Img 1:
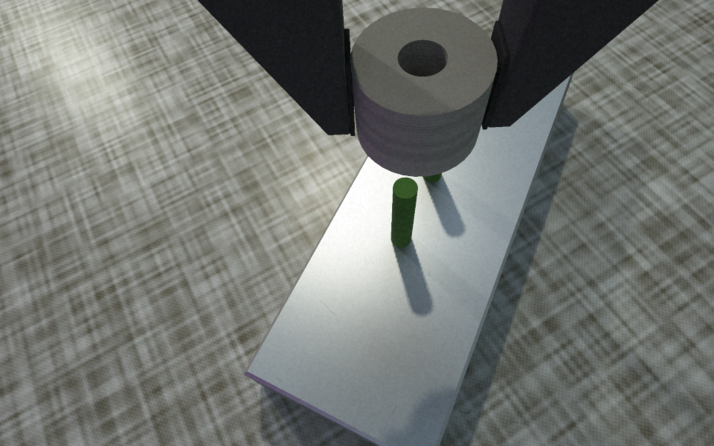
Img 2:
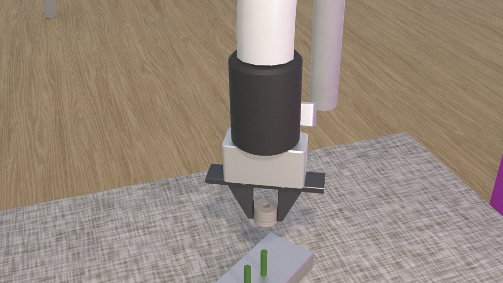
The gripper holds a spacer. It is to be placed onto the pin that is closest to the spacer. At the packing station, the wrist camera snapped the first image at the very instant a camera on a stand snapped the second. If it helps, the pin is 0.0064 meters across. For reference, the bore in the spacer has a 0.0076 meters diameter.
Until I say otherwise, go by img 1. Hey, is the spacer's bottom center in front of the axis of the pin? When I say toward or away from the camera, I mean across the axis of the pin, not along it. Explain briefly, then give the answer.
Img 1: bottom at (417,126), pin at (405,187)
Img 2: bottom at (265,219), pin at (264,251)
Let g be the gap along the axis, d the offset away from img 1's camera, and s the offset to the right in img 1
s ≈ 1.2 mm
In img 1 it looks 11.4 mm out along the axis: 0.53 g + 0.85 d - 0.01 s = 11.4
In img 2 it looks 29.3 mm out along the axis: 0.74 g - 0.65 d + 0.2 s = 29.3
Solving: g = 33.0 mm, d = -7.1 mm
Answer: yes
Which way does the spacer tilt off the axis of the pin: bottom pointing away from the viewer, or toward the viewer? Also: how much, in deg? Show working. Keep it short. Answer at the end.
Bottom at (417,126)
10 mm back along its center line: (420,88)
If it were straight, that would be at (421,87)
The difference has a component of 1.0 px toward the viewer
At about 4.54 px/mm, that's 1.0 / 4.54 = 0.2 mm
Its top leans asin(0.2 / 10) = 1° that way, so its bottom points away from the viewer
Answer: away, 1 degree
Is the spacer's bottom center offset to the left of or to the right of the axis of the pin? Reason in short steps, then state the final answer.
Bottom at (417,126), pin at (405,187)
Gap along the axis ≈ 33.0 mm
Pushed straight on, it lands at (408,212)
Its miss has a component of 5.0 px to the right
Scale that way ≈ 3.99 px/mm
Offset = 5.0 / 3.99 = 1.3 mm
Answer: right
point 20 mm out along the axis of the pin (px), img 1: (409,138)
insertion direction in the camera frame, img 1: [0.05, 0.46, 0.88]
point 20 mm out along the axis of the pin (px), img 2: (264,235)
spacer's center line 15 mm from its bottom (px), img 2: (265,206)
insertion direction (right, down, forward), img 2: [0.00, 0.85, 0.52]
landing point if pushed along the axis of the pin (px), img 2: (265,246)
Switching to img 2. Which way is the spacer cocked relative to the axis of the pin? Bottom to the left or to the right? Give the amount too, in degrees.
left, 1 degree
